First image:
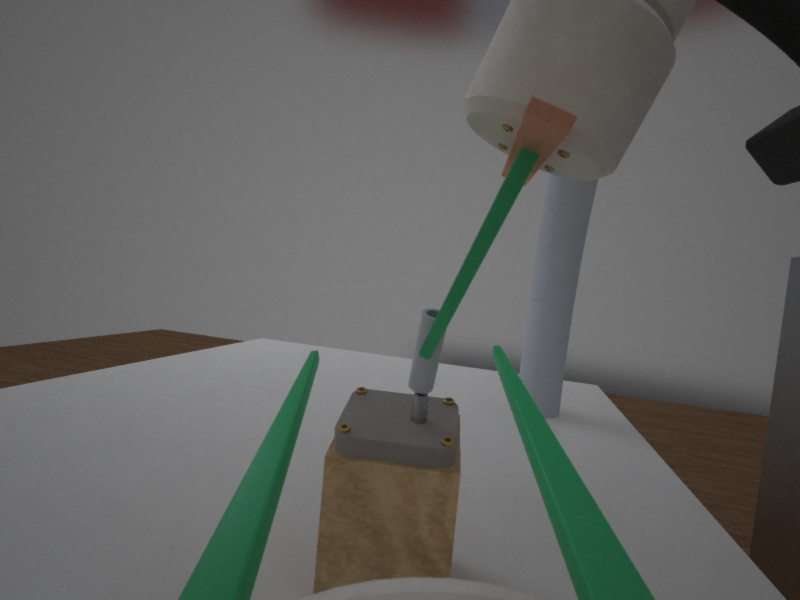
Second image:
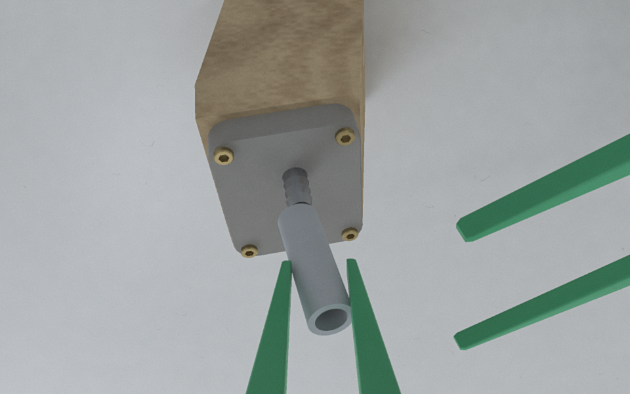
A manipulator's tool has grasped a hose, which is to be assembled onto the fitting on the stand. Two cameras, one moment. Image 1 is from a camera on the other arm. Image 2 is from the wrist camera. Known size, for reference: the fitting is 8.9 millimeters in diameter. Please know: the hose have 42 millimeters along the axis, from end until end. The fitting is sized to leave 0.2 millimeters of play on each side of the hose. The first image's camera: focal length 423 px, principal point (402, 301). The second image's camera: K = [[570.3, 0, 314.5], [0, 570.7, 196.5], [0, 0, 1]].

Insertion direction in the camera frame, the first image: [-0.07, 0.96, 0.27]
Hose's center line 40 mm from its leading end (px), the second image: (329, 313)

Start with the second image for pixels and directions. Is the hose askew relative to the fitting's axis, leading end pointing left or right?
Left

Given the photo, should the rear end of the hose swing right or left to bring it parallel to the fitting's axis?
Left

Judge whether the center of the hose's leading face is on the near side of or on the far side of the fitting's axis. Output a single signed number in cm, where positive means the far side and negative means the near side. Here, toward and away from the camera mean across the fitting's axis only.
0.1

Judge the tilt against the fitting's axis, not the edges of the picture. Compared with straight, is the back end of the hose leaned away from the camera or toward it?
Toward the camera

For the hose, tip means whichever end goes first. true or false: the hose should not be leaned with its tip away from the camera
true
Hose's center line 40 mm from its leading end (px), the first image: (434, 318)
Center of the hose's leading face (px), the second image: (297, 218)
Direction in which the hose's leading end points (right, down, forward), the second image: [-0.24, -0.63, 0.74]
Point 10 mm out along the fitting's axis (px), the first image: (422, 376)
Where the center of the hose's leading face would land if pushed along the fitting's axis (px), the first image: (420, 392)
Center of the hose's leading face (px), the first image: (420, 386)
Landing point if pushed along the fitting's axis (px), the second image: (296, 211)
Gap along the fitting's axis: 0.3 cm
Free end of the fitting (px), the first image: (421, 393)
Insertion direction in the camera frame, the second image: [-0.15, -0.72, 0.67]
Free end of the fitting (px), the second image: (300, 208)
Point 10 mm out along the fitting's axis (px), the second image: (304, 232)

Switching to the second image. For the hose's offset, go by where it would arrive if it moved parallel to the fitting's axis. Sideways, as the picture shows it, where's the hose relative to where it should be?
Too far left

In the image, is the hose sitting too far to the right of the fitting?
No
